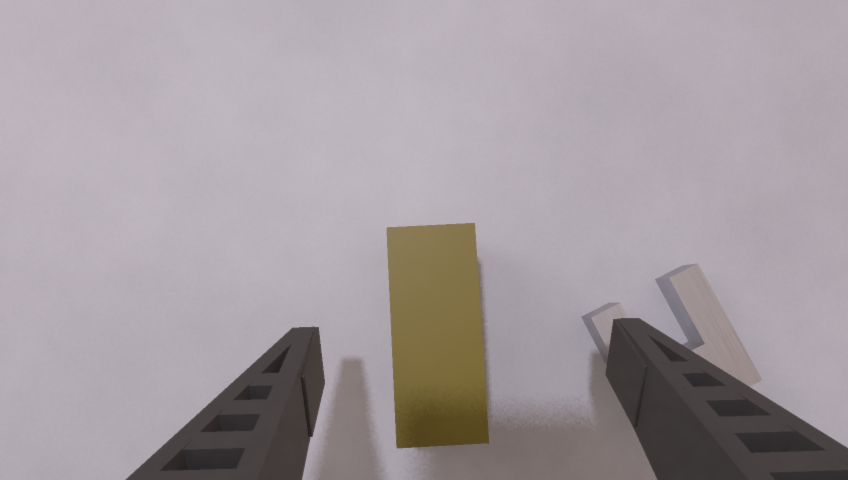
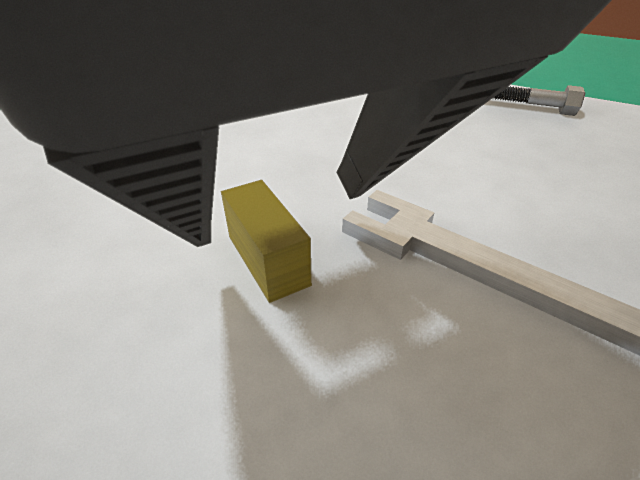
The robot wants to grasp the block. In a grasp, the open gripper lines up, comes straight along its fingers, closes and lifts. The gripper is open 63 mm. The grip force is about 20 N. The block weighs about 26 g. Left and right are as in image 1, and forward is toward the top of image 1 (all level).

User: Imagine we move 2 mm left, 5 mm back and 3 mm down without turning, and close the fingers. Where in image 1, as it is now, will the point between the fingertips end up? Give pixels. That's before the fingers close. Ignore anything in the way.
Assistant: [454, 370]

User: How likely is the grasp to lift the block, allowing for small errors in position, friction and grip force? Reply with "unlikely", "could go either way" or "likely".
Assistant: could go either way
